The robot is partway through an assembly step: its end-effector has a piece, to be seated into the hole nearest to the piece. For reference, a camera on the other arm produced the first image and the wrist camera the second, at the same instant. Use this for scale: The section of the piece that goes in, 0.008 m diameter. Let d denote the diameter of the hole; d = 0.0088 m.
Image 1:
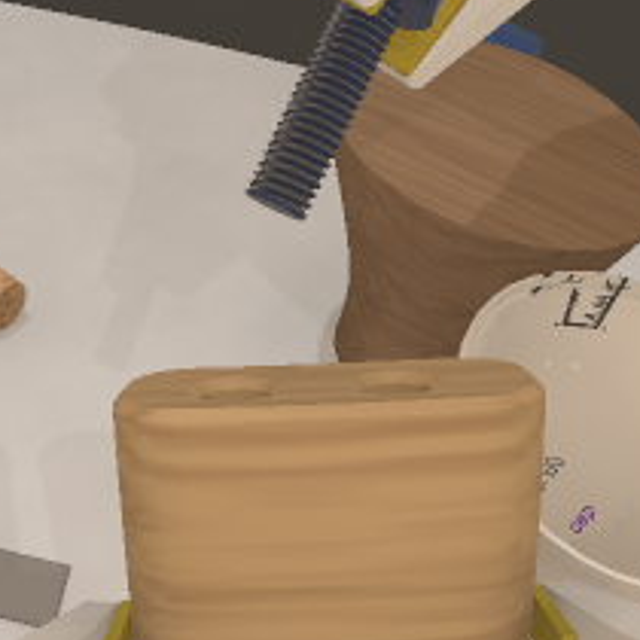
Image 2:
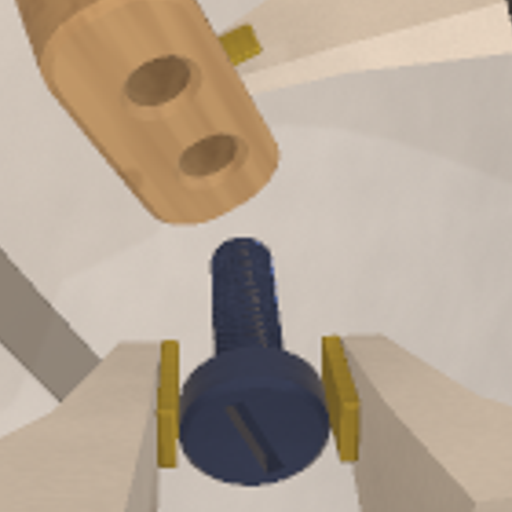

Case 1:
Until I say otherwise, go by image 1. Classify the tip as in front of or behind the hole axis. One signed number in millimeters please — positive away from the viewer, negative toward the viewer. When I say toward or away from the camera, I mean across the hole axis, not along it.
1
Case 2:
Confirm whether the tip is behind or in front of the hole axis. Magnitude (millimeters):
Behind, 1 mm
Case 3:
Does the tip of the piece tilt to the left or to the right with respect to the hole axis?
Left
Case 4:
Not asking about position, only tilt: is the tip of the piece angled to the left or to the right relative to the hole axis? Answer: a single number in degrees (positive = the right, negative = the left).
-28
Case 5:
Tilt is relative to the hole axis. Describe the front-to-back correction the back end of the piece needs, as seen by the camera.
Leaning toward the camera
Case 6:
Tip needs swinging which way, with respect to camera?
Away from the camera.
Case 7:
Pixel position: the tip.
(274, 207)
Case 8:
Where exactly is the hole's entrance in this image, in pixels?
(234, 388)
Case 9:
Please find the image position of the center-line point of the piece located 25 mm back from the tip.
(364, 18)
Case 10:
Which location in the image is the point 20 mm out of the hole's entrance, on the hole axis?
(226, 215)
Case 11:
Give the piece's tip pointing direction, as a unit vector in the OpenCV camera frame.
[-0.43, 0.90, -0.01]
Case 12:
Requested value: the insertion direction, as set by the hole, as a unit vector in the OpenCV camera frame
[0.04, 0.99, 0.12]
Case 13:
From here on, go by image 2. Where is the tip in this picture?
(241, 261)
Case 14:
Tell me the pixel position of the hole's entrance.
(211, 162)
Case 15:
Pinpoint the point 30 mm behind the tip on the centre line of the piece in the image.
(253, 415)
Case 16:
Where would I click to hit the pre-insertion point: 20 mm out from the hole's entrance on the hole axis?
(264, 269)
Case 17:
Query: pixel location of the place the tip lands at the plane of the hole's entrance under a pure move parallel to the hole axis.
(187, 148)
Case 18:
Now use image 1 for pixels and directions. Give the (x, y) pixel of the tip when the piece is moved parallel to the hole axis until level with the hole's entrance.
(280, 383)
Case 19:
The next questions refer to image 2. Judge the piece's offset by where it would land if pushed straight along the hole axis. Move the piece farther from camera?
Yes
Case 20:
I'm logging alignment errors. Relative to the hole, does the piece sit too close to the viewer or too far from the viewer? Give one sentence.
It sits too close to the viewer.
